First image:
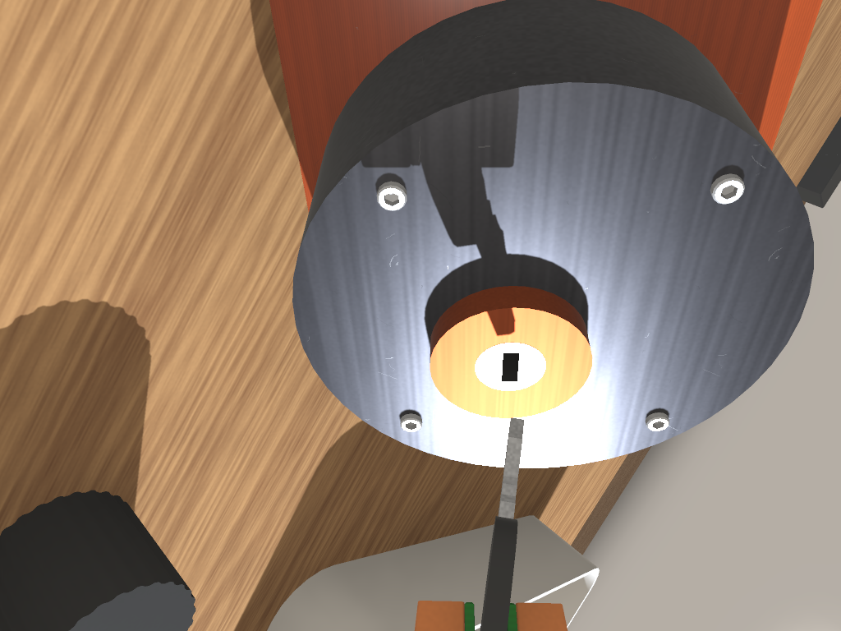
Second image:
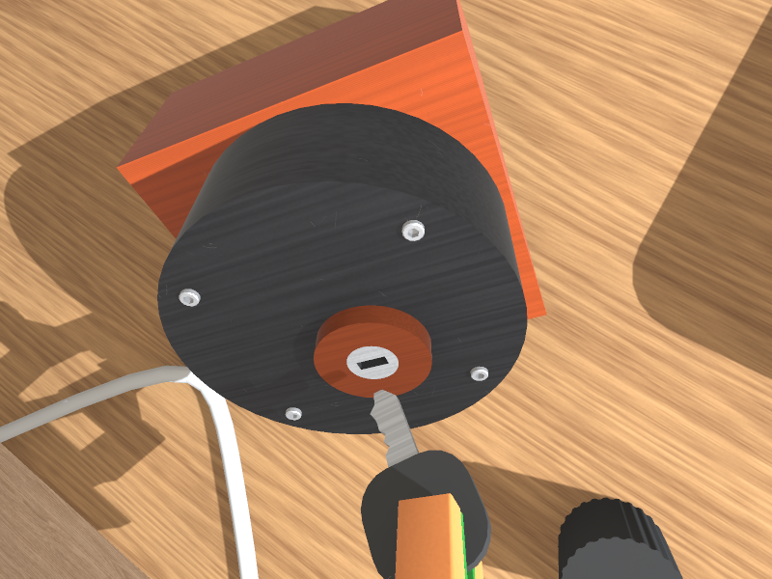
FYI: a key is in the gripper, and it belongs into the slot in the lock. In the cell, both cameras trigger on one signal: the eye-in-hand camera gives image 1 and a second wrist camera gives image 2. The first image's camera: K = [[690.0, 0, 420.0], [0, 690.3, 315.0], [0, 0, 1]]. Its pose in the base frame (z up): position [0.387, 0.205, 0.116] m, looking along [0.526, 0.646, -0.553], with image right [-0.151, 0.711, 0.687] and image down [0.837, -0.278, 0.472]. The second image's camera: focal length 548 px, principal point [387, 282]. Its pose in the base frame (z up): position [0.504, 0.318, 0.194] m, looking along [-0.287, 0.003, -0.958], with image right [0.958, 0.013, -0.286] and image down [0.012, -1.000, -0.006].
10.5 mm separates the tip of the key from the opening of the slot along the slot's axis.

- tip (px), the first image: [517, 420]
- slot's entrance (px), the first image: [510, 367]
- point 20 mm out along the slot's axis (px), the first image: [518, 455]
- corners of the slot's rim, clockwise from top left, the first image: [503, 352], [519, 352], [517, 381], [501, 381]
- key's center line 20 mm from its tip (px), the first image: [503, 533]
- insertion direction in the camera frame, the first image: [0.03, -0.68, 0.73]
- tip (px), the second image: [379, 393]
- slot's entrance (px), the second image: [372, 363]
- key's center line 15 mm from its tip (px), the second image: [399, 448]
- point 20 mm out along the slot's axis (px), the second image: [368, 431]
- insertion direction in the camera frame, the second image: [0.03, -0.68, 0.73]
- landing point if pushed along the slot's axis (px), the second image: [381, 359]
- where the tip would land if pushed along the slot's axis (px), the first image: [513, 377]
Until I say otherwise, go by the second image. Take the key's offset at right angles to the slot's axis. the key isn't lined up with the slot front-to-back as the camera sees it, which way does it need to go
back, away from the camera
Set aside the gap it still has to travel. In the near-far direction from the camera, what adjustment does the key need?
Move it farther from the camera.
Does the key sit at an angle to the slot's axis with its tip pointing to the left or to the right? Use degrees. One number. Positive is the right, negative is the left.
-19
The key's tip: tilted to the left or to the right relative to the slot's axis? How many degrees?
19 deg left
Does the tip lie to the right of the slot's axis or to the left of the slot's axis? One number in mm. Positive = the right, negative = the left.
2.2
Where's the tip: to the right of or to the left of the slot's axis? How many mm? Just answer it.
2.2 mm right
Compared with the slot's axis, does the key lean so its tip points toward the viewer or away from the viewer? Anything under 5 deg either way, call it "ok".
ok
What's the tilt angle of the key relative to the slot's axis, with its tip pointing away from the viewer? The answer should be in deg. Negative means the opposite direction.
-2
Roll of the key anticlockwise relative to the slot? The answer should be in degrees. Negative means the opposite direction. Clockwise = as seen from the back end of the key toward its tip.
-1
